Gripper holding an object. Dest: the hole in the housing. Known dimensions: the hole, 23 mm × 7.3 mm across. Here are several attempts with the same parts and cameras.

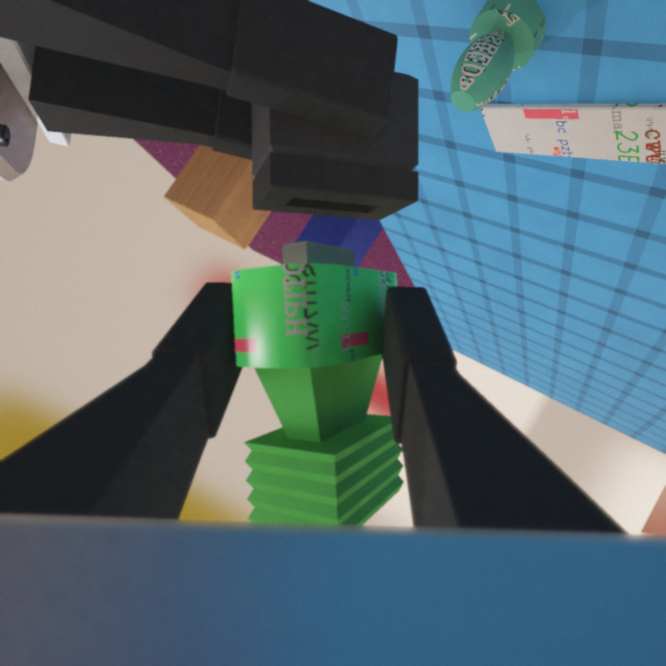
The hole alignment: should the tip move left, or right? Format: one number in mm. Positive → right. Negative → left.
+3

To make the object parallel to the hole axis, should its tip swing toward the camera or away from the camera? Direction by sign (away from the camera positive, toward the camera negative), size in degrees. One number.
+1.6

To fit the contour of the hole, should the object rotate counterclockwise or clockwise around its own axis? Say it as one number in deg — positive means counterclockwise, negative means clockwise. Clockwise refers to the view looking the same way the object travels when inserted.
+38.7

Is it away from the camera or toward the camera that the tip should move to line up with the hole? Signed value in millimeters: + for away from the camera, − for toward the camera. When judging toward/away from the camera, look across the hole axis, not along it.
+4

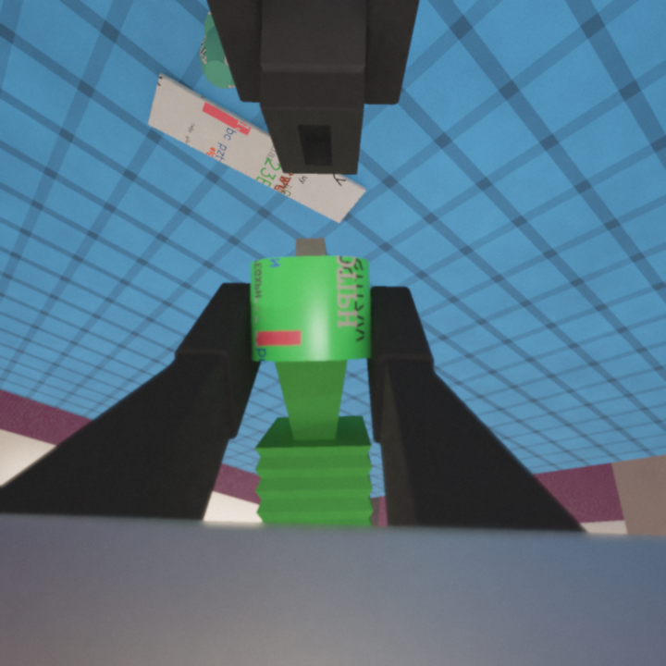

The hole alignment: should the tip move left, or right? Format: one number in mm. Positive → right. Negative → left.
0

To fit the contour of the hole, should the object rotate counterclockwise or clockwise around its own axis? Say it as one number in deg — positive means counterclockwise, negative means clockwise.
+0.3

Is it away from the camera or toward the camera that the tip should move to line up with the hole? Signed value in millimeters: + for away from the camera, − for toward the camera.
-2

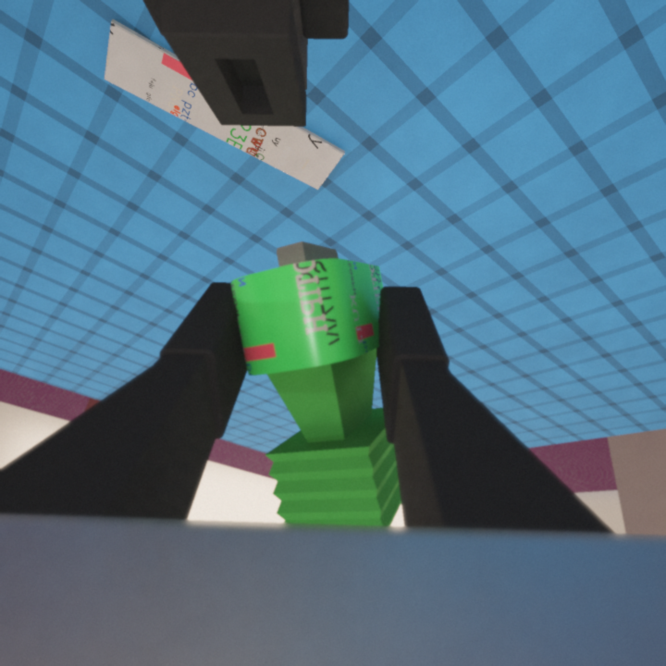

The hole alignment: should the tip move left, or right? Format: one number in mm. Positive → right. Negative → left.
-14

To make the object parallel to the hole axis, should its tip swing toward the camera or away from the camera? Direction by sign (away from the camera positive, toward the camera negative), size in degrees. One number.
-3.1

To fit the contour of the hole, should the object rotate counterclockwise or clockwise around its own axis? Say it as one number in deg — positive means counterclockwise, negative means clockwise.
-19.8

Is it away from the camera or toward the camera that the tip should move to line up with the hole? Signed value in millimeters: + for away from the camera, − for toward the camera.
-15

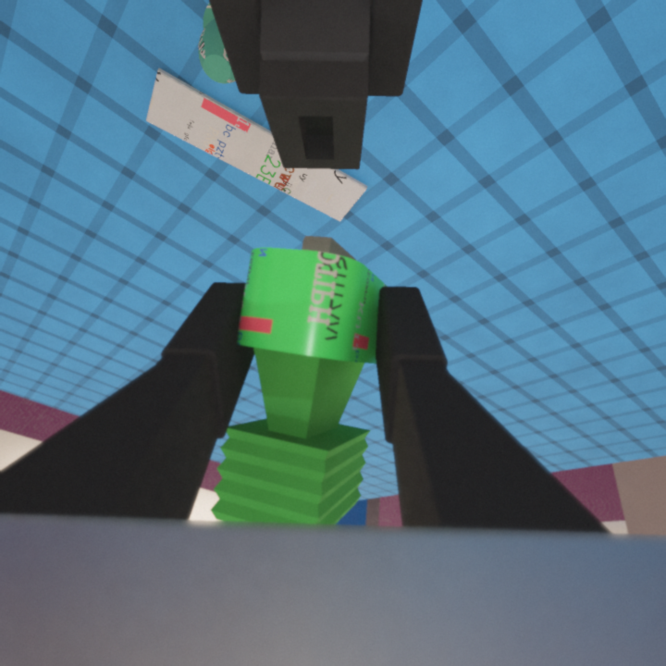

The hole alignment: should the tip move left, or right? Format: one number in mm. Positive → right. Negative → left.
-4

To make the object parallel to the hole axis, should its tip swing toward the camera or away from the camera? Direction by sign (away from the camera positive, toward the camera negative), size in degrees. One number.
-1.7

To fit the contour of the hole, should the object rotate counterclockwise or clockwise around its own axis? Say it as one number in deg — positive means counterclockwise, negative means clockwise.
-17.8

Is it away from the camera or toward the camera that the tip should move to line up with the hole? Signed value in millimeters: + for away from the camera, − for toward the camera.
-6

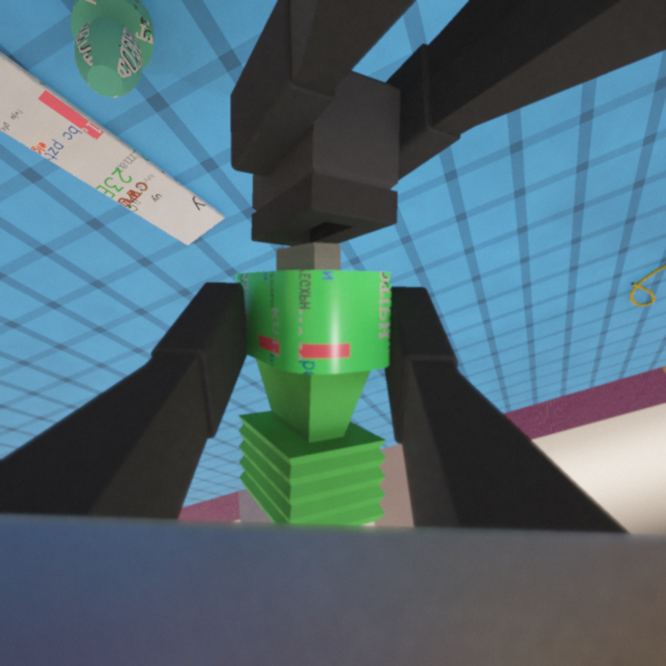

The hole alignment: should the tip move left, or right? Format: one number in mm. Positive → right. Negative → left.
+3

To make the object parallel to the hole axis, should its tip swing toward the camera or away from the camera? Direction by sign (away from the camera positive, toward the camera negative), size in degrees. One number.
+6.5

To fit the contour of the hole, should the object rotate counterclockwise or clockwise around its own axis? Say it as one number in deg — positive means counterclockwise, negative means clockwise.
-0.1

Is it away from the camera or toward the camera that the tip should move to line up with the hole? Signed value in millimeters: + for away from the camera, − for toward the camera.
+1

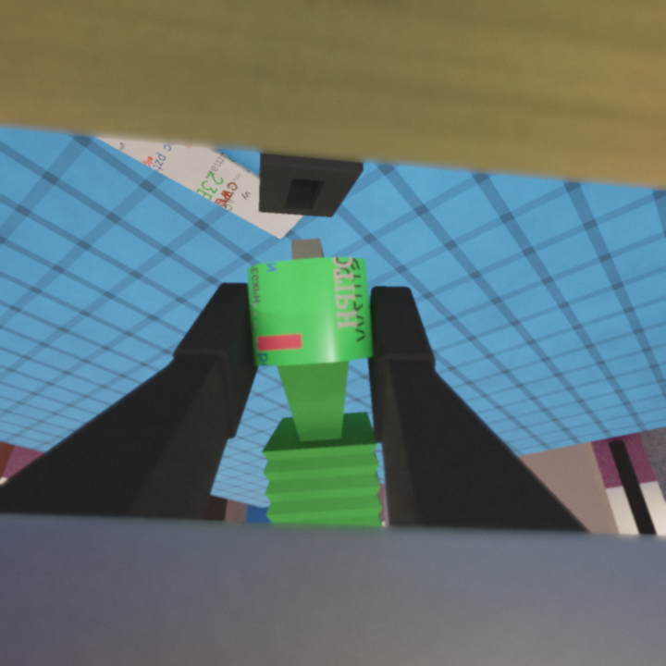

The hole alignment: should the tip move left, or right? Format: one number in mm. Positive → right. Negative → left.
-2

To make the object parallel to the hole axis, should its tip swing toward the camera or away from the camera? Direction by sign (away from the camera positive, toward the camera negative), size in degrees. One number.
+0.9

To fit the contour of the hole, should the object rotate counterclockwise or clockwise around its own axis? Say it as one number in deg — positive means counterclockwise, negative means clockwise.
-10.9

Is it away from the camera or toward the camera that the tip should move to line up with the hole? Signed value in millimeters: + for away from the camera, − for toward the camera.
-1

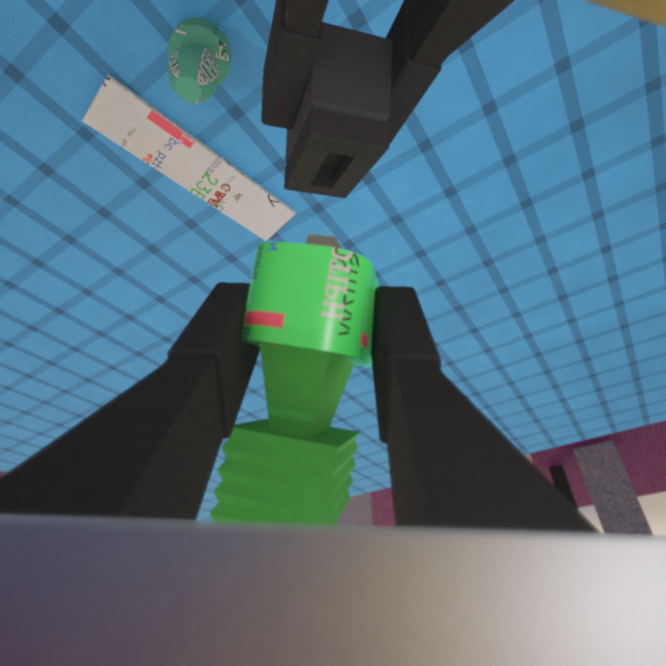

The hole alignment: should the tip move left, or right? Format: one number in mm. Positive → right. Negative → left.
-1

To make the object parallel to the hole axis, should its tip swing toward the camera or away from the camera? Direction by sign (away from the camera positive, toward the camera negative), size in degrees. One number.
-1.4

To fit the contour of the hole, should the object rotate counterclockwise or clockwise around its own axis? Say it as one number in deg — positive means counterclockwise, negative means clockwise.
-26.7

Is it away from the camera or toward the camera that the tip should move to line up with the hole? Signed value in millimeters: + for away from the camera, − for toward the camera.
+17

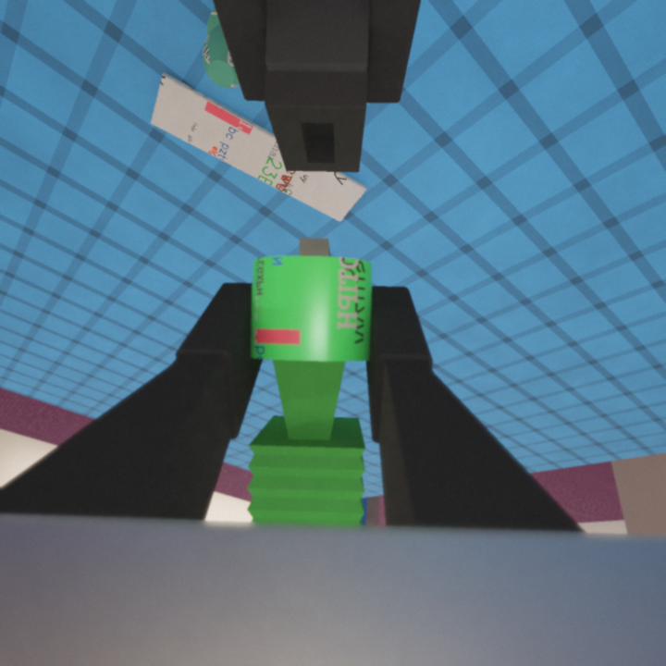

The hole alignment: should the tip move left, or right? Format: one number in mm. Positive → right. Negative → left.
0

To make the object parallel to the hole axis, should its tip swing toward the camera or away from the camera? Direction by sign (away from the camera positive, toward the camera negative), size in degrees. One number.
0.0

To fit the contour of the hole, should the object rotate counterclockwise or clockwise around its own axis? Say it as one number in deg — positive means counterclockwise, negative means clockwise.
0.0

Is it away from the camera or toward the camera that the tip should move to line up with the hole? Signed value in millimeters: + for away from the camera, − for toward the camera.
0
